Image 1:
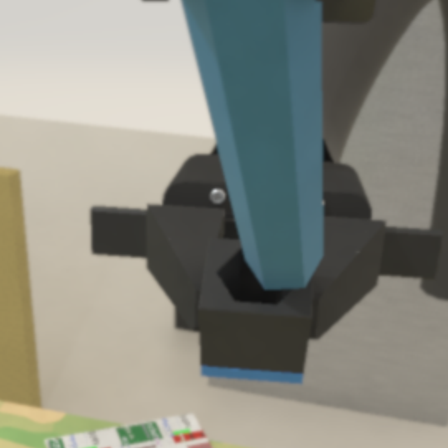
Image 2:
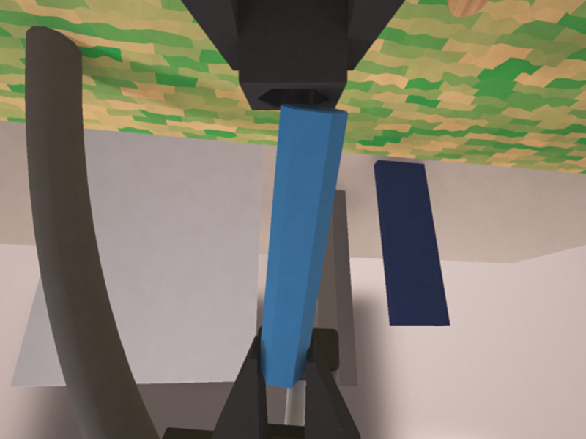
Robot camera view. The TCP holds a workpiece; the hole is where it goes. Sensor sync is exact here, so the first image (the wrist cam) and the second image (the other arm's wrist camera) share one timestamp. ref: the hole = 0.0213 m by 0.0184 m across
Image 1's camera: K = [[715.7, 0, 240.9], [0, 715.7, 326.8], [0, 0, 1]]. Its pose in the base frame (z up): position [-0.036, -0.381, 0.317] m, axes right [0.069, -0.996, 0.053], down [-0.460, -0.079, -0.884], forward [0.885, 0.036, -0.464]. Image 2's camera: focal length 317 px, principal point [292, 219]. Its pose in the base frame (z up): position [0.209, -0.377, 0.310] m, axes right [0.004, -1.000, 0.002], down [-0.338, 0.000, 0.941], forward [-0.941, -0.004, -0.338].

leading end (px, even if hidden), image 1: [284, 258]
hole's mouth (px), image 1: [258, 275]
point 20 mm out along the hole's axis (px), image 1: [261, 217]
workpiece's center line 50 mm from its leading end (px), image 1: [269, 147]
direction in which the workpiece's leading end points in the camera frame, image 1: [0.11, 0.33, 0.94]
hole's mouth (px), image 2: [292, 99]
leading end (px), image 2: [314, 107]
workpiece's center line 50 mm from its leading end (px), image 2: [295, 256]
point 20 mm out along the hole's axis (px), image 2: [292, 166]
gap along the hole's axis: 3.3 mm
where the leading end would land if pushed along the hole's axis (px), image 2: [314, 95]
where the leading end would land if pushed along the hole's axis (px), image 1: [283, 267]

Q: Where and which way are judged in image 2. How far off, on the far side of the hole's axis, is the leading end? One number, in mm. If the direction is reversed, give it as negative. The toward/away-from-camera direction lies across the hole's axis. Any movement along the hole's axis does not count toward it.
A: -3.2

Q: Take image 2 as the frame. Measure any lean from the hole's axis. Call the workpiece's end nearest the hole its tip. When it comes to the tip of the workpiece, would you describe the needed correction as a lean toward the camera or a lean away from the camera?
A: Away

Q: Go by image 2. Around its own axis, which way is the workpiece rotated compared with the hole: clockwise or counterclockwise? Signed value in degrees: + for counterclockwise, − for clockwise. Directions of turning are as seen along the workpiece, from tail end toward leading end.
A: 4

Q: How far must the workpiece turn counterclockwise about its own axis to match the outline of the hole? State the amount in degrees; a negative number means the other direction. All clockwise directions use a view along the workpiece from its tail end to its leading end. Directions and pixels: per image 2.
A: -4

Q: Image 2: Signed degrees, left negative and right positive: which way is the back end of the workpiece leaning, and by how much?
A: -7°

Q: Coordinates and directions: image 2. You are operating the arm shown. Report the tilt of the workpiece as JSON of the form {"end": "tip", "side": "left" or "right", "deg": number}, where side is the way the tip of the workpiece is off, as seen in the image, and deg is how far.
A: {"end": "tip", "side": "right", "deg": 7}

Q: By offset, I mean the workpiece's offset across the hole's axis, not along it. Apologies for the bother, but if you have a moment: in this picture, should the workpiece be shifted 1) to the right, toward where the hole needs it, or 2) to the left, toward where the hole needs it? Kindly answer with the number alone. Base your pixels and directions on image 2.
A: 2
